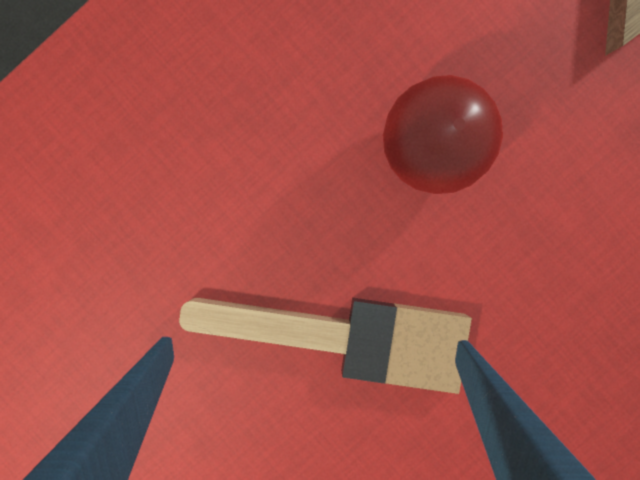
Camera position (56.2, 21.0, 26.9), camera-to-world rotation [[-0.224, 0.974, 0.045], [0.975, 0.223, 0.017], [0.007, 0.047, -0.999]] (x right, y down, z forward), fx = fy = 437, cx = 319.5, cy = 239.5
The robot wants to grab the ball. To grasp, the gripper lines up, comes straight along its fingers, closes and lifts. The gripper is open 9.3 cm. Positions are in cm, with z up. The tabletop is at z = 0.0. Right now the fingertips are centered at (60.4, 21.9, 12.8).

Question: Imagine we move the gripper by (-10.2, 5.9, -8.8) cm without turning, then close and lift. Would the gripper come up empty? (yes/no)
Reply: no

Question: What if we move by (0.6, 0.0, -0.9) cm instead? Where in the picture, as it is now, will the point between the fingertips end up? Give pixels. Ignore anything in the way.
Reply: (311, 357)

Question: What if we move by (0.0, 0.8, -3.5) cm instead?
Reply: (334, 328)

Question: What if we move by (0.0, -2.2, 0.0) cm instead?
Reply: (250, 334)

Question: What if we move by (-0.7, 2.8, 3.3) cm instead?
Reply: (429, 385)
